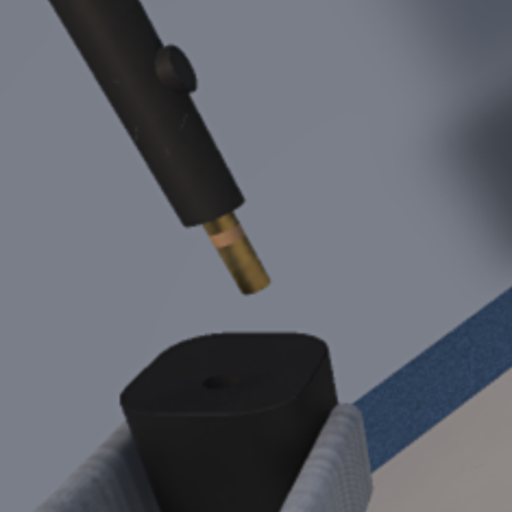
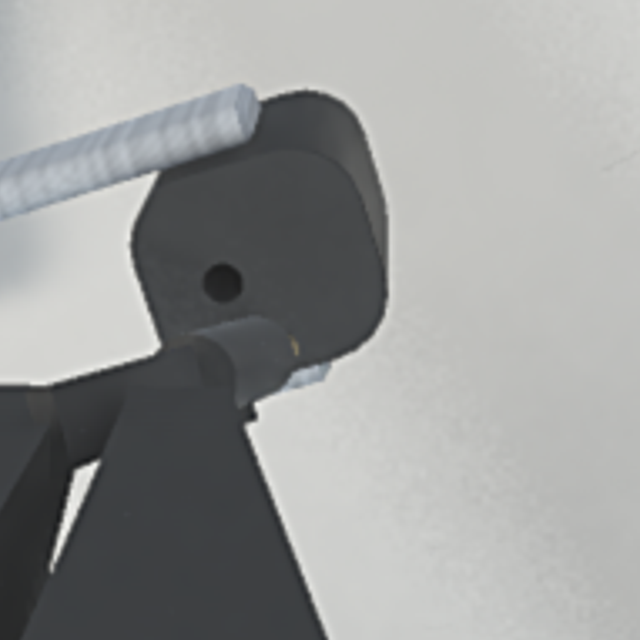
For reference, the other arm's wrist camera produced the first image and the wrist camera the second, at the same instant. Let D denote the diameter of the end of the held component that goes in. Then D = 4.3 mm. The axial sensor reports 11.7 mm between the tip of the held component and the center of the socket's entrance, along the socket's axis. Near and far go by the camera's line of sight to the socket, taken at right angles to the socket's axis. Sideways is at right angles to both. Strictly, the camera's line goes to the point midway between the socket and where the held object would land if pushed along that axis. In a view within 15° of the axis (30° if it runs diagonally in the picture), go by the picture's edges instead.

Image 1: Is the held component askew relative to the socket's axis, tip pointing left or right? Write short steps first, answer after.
Tip at (256, 287)
30 mm back along its center line: (119, 43)
If it were straight, that would be at (198, 29)
The difference has a component of 81.8 px left
At about 9.74 px/mm, that's 81.8 / 9.74 = 8.4 mm
Its rear end leans asin(8.4 / 30) = 16° that way, so its tip points right
So: right
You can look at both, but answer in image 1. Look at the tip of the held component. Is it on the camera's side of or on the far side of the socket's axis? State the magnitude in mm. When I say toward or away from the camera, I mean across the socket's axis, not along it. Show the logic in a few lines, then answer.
Image 1: tip at (256, 287), socket at (220, 381)
Image 2: tip at (277, 349), socket at (223, 283)
Let g be the gap along the axis, d the offset away from image 1's camera, and s the offset to the right in image 1
s ≈ 7.6 mm
In image 1 it looks 11.5 mm out along the axis: 0.91 g + 0.41 d - 0.02 s = 11.5
In image 2 it looks 5.2 mm out along the axis: 0.29 g - 0.81 d + 0.5 s = 5.2
Solving: g = 11.7 mm, d = 2.5 mm
So: far side, 2.5 mm
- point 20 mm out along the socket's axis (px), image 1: (180, 236)
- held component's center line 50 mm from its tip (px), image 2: (147, 396)
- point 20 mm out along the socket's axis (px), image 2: (207, 337)
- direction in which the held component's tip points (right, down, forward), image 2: [0.28, -0.13, 0.95]
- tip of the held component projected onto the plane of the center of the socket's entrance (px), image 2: (283, 318)
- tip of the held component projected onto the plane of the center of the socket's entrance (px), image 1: (274, 365)
